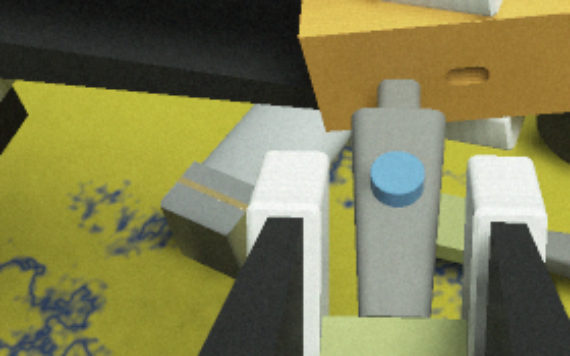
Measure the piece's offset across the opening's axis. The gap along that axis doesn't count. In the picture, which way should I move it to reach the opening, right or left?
right

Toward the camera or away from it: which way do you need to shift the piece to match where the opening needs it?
Toward

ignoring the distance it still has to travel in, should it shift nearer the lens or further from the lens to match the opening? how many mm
nearer the lens, 2 mm

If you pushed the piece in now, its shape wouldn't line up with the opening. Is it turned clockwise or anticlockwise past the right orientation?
It's turned clockwise past it.
